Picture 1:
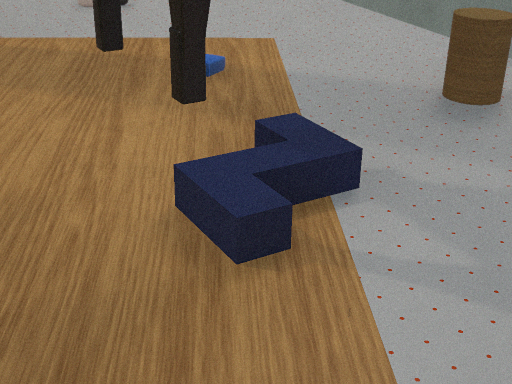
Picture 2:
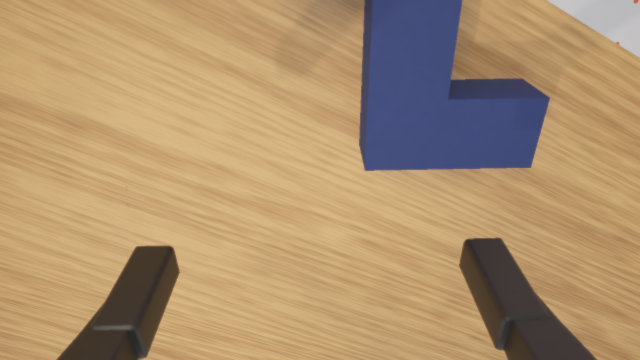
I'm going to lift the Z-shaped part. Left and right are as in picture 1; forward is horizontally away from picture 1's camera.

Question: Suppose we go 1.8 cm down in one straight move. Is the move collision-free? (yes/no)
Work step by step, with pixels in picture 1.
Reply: Path of the gripper's tip: [145, 70] to [147, 111]
Height above the table: 5.7 cm to 4.0 cm
Nothing is in the way.
Answer: yes
